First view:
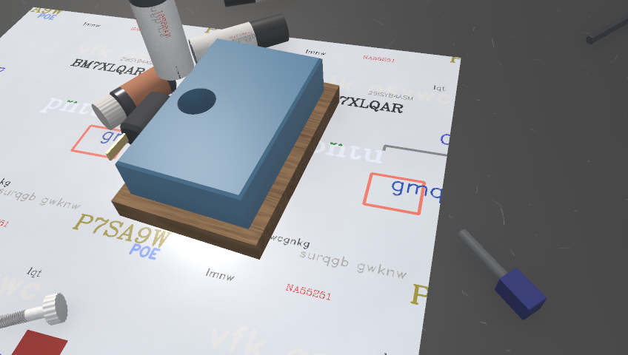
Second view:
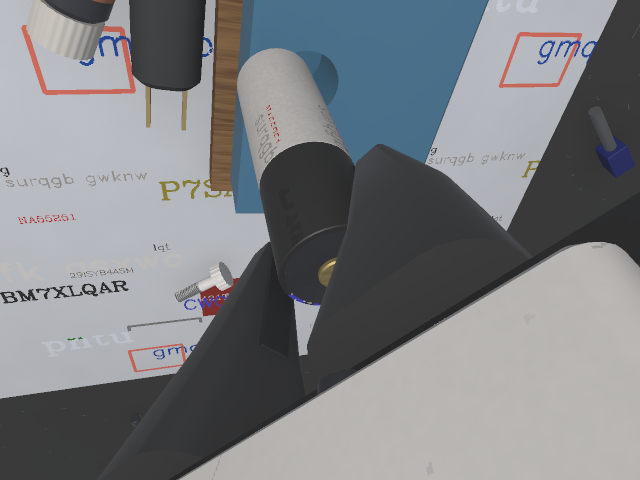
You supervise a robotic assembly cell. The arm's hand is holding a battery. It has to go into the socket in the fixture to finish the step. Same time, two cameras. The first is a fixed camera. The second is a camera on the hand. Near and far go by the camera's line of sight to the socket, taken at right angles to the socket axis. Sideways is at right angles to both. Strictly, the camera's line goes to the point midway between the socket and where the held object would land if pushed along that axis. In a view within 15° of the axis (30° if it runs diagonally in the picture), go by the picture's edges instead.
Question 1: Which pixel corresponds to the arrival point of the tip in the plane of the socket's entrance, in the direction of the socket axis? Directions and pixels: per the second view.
(266, 62)

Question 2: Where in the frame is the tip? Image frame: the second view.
(274, 85)

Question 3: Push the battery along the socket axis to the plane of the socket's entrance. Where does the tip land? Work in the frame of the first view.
(182, 89)

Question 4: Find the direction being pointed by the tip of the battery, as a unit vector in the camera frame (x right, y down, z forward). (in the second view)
[-0.23, -0.69, 0.69]

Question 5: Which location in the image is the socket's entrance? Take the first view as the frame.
(196, 101)

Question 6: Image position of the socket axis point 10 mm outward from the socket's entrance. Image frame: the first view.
(192, 87)

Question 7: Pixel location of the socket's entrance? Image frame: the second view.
(305, 85)

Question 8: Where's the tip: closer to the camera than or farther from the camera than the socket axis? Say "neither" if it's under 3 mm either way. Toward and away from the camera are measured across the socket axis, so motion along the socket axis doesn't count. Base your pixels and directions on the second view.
closer

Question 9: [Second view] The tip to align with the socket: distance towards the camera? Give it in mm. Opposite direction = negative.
-11.6

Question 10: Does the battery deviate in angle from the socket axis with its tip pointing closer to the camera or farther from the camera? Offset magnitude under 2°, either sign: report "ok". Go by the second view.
ok

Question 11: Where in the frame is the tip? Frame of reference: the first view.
(175, 68)

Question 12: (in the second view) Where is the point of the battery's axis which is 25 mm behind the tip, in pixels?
(291, 133)

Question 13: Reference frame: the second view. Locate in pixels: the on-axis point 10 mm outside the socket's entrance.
(311, 99)

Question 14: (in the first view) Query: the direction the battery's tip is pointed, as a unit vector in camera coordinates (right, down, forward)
[0.05, 0.62, 0.79]

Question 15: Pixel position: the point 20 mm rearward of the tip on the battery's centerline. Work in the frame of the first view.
(164, 38)

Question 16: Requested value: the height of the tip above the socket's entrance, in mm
15.4
